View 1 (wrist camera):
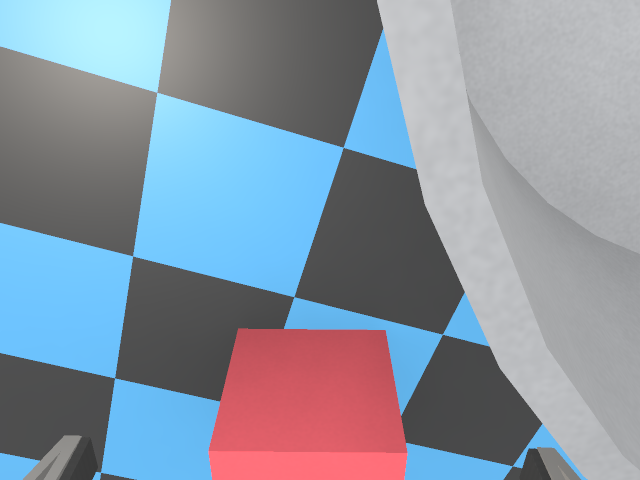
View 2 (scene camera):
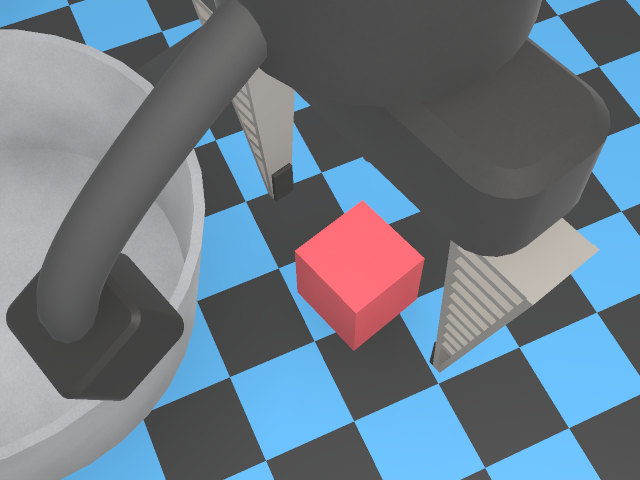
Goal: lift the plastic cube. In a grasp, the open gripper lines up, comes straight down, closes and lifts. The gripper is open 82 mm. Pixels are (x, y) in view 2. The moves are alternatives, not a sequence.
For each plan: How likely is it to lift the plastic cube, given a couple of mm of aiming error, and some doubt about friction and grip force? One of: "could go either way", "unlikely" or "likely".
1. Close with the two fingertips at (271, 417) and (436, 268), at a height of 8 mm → could go either way
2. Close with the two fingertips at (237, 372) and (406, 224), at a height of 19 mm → likely
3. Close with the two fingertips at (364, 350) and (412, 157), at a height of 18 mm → unlikely
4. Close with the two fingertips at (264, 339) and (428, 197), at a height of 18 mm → likely
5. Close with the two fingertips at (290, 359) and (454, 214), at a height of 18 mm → likely
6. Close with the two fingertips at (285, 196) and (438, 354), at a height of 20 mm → likely
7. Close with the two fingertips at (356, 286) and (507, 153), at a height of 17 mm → unlikely
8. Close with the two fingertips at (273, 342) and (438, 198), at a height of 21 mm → likely
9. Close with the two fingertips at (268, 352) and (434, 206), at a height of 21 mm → likely
